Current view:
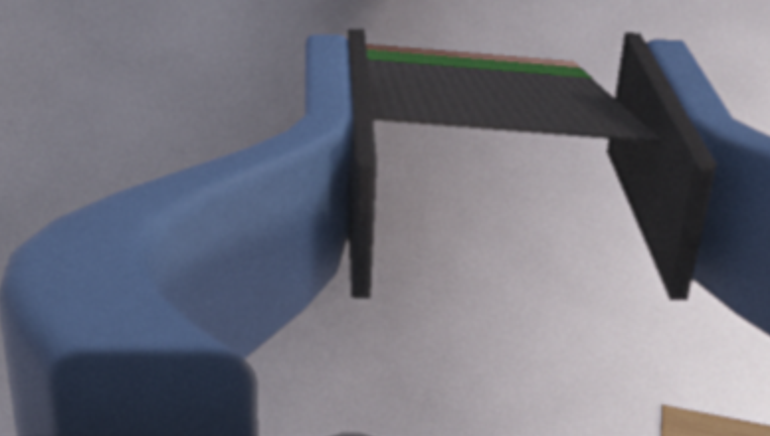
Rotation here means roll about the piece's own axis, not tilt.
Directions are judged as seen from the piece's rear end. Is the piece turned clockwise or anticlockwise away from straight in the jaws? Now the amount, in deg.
4 degrees clockwise
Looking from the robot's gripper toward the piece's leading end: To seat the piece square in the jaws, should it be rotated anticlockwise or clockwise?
anticlockwise
